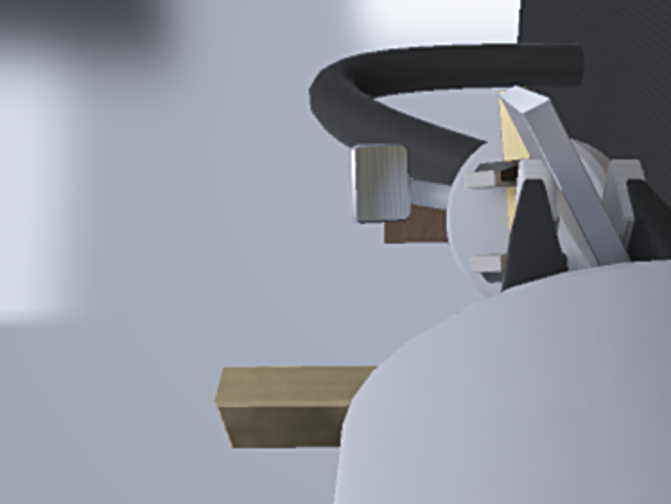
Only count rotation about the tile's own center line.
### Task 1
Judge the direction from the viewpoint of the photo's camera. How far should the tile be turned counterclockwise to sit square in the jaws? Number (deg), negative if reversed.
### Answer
-28
